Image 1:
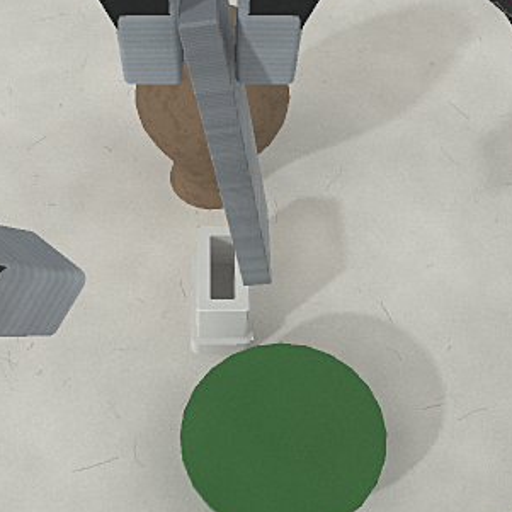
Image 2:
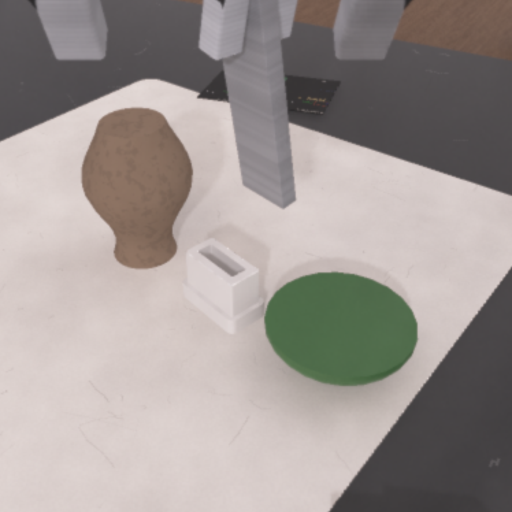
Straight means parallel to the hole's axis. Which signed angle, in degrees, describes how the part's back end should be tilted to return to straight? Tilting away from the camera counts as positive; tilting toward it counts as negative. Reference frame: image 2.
+7°
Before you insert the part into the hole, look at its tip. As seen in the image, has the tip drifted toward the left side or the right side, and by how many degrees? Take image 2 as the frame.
The right side, 7 degrees
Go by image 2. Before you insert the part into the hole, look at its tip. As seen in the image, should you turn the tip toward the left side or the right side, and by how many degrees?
The left side, 7 degrees
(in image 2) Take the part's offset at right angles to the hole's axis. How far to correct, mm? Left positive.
17.7 mm
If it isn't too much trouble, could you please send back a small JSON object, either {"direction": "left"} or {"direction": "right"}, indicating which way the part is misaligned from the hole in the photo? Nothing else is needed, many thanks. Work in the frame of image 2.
{"direction": "right"}
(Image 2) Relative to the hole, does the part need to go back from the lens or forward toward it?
Back from the lens, 9.4 mm.
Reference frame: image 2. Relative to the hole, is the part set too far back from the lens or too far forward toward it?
Too far forward toward the lens, 9.4 mm.
